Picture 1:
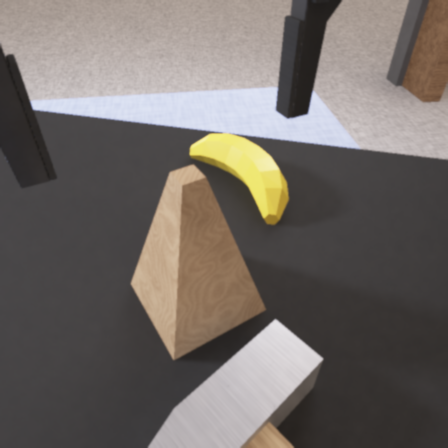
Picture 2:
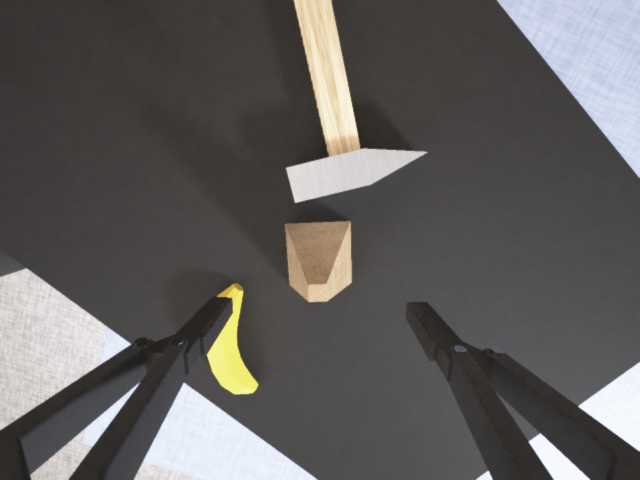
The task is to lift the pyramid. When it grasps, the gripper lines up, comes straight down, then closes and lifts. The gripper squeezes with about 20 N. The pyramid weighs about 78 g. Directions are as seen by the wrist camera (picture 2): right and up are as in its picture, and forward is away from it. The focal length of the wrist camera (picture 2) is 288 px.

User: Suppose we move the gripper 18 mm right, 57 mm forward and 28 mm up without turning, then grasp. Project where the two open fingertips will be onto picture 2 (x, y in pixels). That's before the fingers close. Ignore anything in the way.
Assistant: (278, 252) and (407, 255)

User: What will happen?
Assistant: It's held firmly, and lifts cleanly.

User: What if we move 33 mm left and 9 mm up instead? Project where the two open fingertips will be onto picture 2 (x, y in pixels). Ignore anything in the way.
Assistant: (177, 289) and (350, 294)

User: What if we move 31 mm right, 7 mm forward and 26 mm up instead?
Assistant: (288, 259) and (453, 263)
